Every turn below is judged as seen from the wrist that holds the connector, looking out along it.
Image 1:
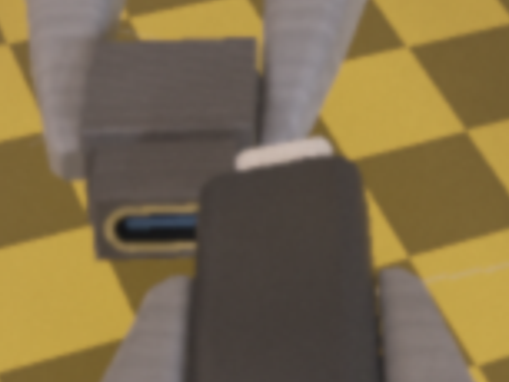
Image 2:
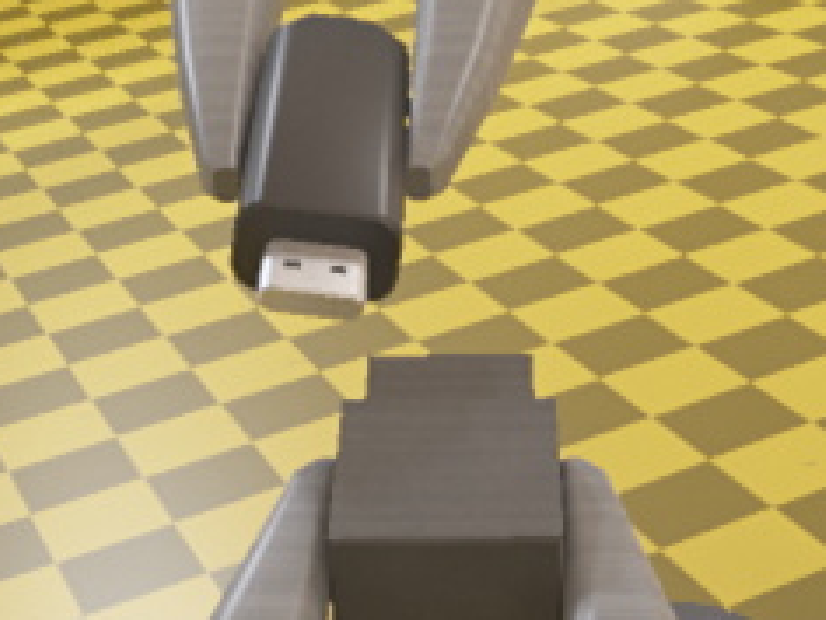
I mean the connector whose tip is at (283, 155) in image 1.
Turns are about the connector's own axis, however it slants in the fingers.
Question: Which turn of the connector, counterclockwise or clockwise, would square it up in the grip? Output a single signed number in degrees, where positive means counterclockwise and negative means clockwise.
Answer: -9
